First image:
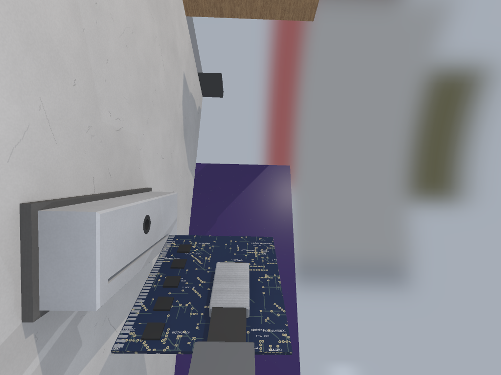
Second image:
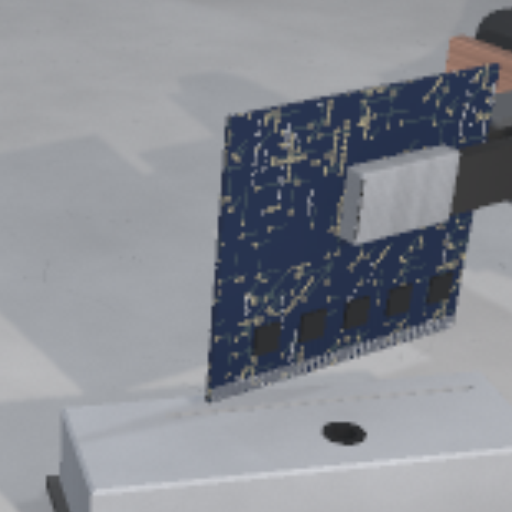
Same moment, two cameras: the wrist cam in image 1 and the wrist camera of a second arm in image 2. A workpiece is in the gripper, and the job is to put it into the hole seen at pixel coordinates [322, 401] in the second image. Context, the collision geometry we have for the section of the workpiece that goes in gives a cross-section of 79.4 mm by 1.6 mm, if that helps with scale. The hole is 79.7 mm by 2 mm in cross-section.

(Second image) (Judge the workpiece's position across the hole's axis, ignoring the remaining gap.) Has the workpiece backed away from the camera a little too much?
Yes

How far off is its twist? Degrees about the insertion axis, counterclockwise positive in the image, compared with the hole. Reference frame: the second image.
+20
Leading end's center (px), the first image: (148, 278)
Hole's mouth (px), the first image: (146, 251)
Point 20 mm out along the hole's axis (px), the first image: (183, 251)
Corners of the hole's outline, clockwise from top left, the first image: (110, 277), (167, 233), (167, 236), (110, 282)
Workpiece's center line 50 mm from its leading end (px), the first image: (243, 279)
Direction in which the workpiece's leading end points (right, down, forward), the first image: [-1.00, -0.02, -0.02]
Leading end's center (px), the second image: (335, 362)
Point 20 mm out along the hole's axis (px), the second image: (332, 328)
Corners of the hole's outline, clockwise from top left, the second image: (170, 413), (465, 386), (469, 389), (172, 417)
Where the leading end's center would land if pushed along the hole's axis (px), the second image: (333, 374)
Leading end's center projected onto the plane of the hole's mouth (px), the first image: (141, 278)

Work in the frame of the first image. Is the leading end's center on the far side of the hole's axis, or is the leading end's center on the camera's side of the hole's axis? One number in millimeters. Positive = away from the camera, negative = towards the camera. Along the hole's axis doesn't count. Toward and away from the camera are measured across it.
-2.7
